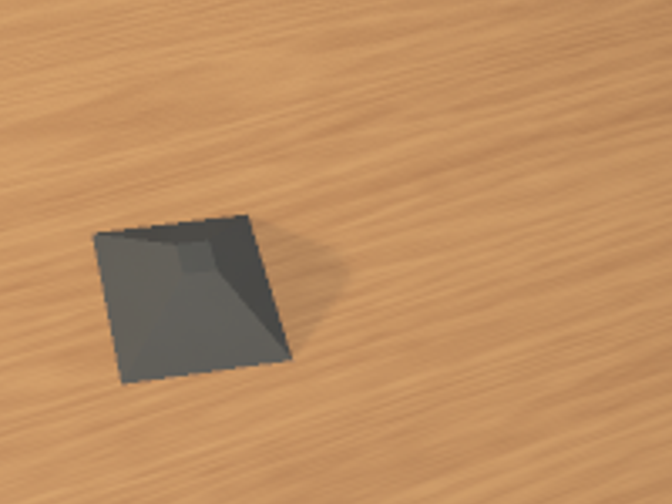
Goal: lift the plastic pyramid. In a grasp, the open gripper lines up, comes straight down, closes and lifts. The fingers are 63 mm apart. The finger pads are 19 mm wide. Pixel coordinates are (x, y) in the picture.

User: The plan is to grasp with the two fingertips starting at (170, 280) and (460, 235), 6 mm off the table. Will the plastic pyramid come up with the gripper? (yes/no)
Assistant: no
